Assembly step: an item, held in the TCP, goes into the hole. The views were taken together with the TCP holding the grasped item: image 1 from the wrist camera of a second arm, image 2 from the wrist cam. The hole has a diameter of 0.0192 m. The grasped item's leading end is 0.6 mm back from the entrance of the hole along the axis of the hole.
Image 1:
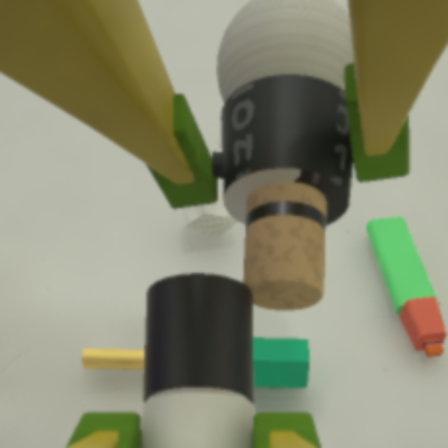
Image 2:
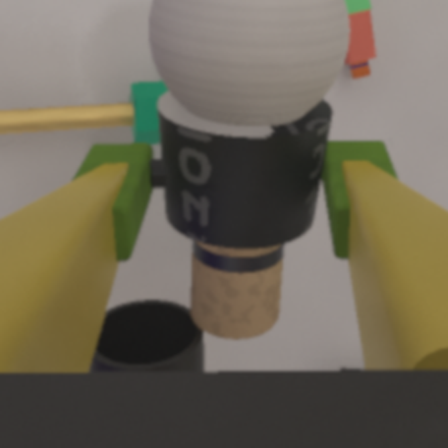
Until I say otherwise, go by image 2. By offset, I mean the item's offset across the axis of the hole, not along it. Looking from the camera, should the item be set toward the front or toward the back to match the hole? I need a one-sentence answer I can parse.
It should be set toward the front.
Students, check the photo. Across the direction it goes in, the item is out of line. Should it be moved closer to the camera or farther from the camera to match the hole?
Closer
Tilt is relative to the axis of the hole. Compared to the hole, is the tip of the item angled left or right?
Left.
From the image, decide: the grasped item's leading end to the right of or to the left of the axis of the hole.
Right
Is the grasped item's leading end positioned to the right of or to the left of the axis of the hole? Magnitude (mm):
Right, 17 mm
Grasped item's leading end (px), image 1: [283, 296]
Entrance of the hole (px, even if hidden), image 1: [199, 296]
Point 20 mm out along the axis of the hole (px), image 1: [200, 208]
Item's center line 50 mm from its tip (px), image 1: [289, 88]
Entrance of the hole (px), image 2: [144, 332]
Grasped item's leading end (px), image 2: [234, 314]
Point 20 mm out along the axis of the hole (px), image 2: [139, 234]
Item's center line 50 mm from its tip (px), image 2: [247, 59]
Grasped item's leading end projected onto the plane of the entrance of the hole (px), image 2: [234, 316]
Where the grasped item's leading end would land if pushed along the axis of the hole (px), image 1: [283, 298]
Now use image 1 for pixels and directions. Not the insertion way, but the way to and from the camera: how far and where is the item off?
2 mm too far from the camera
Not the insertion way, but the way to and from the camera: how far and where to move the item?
2 mm closer to the camera
